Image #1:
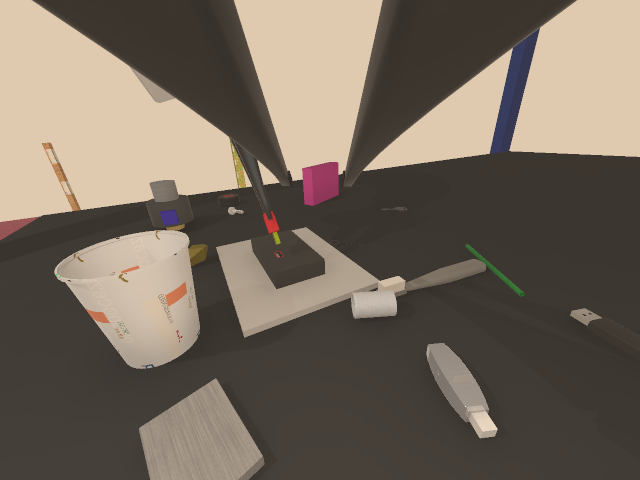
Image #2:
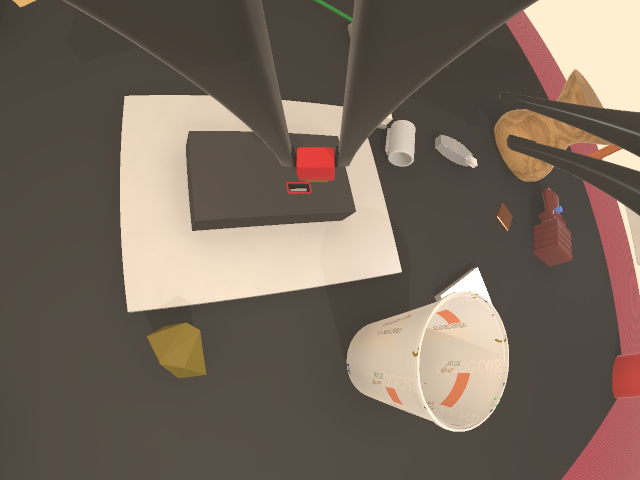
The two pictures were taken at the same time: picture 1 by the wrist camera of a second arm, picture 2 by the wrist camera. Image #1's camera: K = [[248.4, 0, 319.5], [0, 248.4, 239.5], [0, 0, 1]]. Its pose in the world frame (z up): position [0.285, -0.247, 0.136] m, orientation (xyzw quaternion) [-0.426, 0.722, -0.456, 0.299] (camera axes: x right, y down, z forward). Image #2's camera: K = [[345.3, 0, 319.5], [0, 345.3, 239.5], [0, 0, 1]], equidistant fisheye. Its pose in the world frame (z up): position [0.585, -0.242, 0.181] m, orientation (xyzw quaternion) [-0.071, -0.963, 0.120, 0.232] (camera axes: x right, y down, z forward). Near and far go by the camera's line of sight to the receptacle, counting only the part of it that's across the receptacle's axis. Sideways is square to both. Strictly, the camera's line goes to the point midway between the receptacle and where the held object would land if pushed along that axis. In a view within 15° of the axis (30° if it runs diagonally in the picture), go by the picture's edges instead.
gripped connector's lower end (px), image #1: [278, 244]
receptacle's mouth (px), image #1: [278, 254]
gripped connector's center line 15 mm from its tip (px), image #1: [273, 229]
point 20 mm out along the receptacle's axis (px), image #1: [276, 236]
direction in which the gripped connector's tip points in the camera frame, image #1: [0.33, 0.94, 0.02]
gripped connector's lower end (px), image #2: [316, 177]
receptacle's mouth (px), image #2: [299, 187]
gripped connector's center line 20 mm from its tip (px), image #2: [315, 165]
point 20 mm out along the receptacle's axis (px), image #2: [314, 172]
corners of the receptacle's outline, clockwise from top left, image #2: [287, 183], [308, 183], [310, 191], [289, 192]
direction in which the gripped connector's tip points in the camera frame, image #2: [0.01, 0.11, 0.99]
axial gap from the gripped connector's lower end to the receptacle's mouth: 13.2 mm
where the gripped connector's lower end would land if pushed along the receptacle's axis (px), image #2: [306, 187]
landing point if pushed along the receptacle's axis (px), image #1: [280, 256]
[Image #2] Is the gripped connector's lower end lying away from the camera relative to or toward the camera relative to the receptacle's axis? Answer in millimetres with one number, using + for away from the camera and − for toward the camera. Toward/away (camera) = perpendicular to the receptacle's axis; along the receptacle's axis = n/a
+3.4
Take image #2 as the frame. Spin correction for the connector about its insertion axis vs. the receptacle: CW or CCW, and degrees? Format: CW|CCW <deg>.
CCW 11
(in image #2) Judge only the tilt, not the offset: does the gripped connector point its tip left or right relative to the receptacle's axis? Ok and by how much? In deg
13° right
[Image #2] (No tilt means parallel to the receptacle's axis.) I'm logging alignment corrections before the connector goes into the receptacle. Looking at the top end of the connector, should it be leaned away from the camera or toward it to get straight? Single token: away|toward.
away
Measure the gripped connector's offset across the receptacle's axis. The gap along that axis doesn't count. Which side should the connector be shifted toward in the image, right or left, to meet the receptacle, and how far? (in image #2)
Left, 2.9 mm
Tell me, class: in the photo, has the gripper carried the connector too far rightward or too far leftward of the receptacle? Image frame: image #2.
It has carried it too far rightward.
